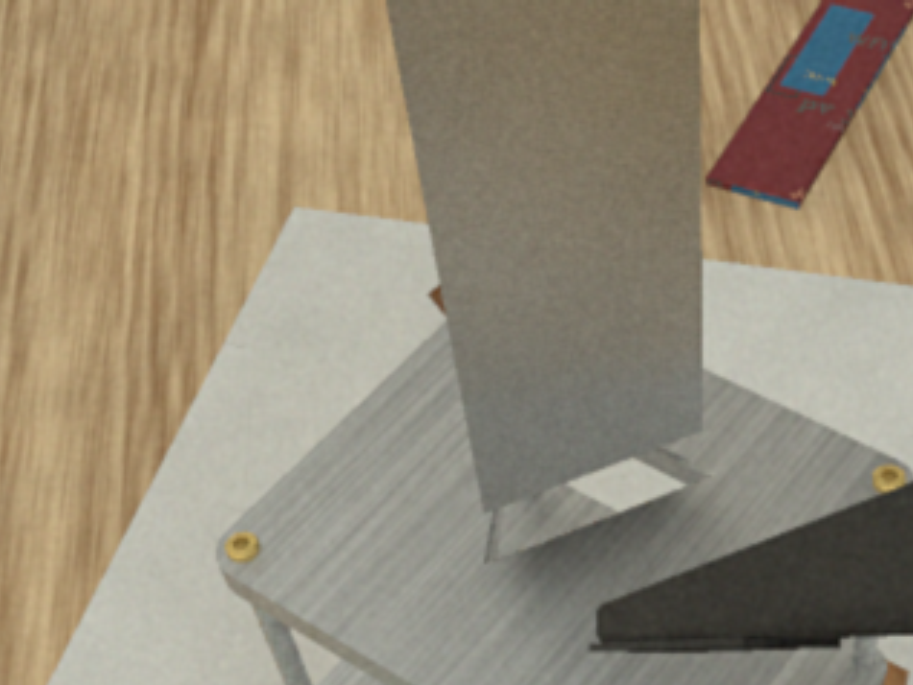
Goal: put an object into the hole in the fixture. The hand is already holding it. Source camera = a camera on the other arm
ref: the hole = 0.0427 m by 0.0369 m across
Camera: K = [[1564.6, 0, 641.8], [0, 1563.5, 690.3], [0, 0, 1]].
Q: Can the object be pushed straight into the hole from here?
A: Yes. It's lined up and straight, so slide it straight in.
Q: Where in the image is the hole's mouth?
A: (572, 468)
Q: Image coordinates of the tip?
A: (567, 429)
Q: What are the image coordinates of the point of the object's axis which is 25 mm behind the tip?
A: (555, 323)
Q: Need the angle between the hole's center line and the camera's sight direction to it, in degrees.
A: 41
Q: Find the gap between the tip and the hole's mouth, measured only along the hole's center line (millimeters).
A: 10.3
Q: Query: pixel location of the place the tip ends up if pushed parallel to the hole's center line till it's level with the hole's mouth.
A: (572, 468)
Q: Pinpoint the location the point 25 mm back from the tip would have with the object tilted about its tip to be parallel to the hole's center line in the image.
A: (555, 323)
